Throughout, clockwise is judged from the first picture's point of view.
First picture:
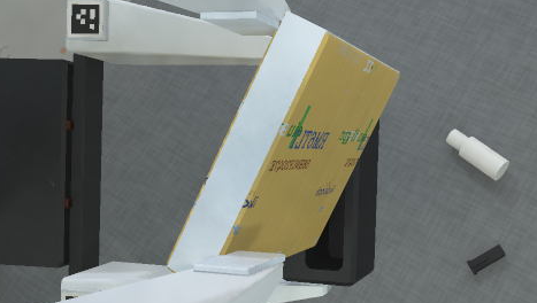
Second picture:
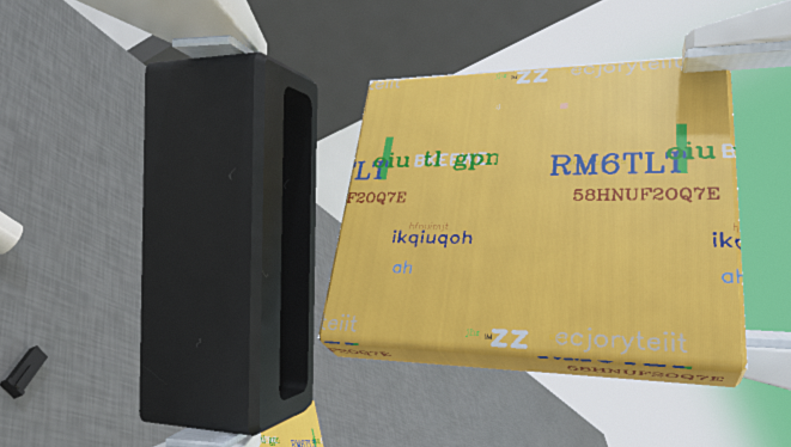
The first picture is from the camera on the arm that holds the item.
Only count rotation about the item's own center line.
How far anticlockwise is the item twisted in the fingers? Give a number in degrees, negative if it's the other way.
-25.3

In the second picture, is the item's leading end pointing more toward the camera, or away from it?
Away
